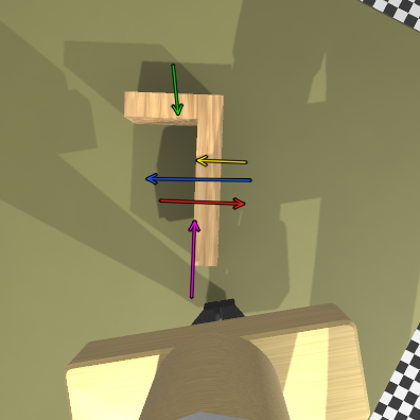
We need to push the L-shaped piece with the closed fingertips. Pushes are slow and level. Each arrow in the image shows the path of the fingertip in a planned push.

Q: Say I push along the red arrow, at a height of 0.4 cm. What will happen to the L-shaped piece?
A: It slides, and turns counterclockwise by about 40° (seen from above).
